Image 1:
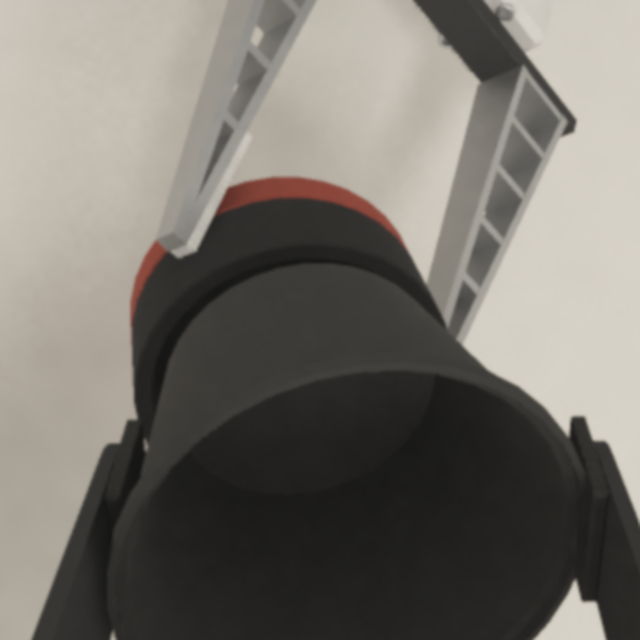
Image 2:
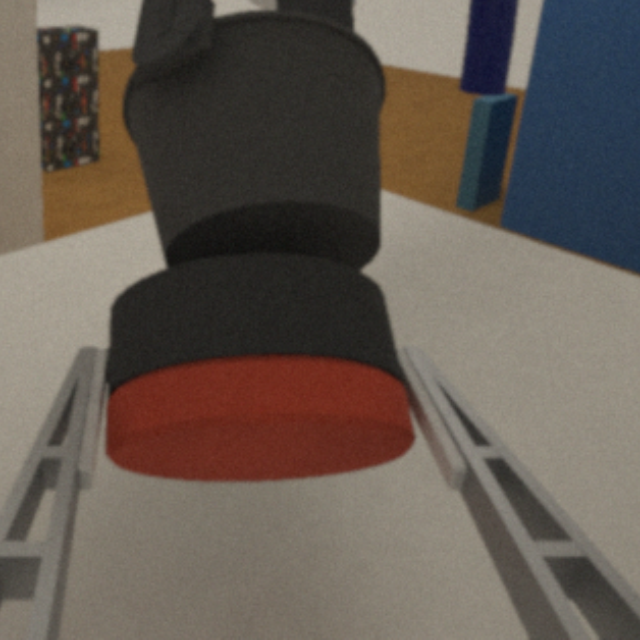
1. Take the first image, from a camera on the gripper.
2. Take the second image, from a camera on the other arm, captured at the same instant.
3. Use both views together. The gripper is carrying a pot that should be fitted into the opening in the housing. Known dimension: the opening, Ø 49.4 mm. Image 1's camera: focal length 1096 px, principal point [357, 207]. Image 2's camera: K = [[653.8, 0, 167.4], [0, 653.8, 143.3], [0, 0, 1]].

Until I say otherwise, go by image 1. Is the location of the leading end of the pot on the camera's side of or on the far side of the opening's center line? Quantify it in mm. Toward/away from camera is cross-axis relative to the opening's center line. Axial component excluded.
camera's side, 7.3 mm
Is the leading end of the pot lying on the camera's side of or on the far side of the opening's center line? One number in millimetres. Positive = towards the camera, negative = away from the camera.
7.3
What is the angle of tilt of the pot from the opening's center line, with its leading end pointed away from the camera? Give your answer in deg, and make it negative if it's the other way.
-1
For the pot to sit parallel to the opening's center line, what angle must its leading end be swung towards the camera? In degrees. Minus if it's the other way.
-1
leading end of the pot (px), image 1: [305, 385]
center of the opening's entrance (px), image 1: [297, 385]
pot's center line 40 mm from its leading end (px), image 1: [359, 568]
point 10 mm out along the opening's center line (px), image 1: [307, 420]
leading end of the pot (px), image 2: [271, 256]
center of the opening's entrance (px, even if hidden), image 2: [245, 313]
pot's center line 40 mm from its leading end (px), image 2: [251, 106]
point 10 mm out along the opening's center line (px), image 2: [241, 267]
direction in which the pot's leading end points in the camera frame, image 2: [0.03, 0.81, -0.58]
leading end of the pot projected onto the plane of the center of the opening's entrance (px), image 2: [277, 304]
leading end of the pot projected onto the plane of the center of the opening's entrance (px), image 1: [294, 349]
